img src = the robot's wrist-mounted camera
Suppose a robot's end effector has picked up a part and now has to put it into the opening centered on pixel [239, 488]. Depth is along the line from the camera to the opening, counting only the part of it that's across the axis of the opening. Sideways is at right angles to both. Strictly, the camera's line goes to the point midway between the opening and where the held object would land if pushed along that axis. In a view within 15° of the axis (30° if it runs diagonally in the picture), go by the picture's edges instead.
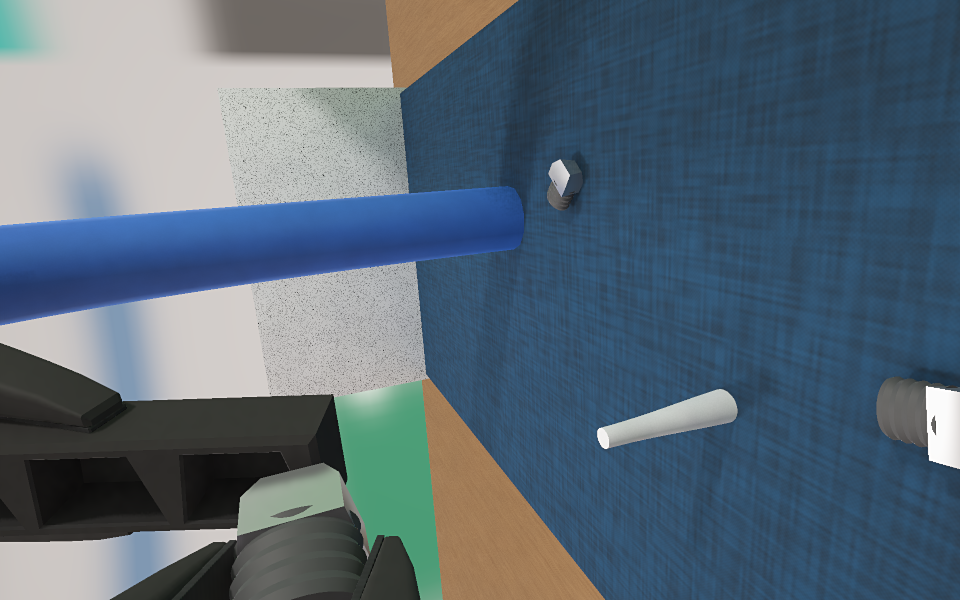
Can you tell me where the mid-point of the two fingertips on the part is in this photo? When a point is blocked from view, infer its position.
(308, 562)
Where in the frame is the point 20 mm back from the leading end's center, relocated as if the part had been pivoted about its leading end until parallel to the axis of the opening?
(269, 552)
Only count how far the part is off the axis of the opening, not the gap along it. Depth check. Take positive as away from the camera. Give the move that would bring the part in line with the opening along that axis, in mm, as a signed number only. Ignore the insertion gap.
+11.1
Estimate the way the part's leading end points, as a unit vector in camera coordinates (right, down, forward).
[-0.34, -0.38, 0.86]
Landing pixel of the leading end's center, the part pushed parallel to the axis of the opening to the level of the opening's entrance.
(301, 479)
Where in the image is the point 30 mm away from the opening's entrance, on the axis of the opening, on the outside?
(184, 587)
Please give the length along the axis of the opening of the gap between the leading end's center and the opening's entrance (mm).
3.8
